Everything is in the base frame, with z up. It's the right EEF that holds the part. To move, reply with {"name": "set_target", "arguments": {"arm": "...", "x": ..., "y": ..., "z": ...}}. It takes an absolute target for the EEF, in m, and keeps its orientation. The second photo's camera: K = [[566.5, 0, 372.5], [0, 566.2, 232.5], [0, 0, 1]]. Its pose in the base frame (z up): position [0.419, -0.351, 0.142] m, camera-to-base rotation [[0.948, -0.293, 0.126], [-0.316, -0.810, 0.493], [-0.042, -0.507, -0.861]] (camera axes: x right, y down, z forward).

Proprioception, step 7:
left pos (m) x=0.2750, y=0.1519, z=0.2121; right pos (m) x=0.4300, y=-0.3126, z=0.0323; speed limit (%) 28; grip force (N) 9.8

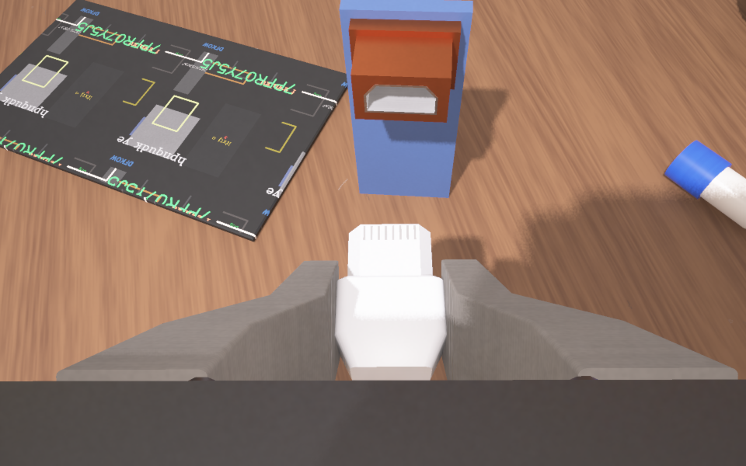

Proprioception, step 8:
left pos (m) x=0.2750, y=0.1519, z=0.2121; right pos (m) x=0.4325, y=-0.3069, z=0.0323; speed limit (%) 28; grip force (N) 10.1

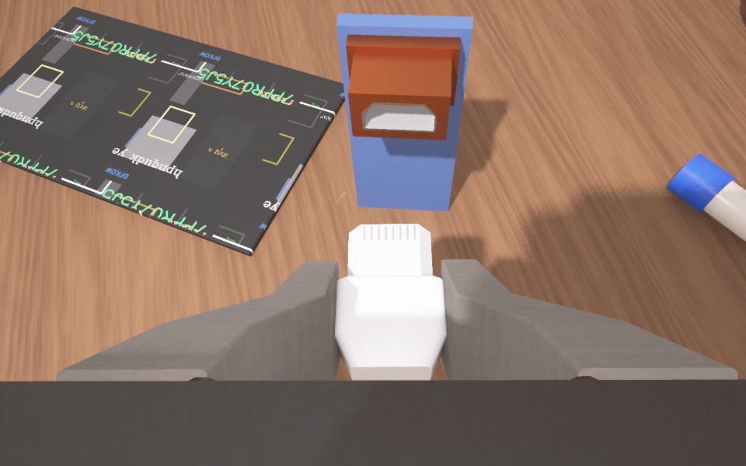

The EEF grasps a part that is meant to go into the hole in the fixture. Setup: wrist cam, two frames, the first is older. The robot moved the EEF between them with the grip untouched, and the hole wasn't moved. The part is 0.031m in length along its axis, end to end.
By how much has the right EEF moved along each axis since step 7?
x=0.0025, y=0.0057, z=0.0000

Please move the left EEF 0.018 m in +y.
{"name": "set_target", "arguments": {"arm": "left", "x": 0.2750, "y": 0.1699, "z": 0.2121}}
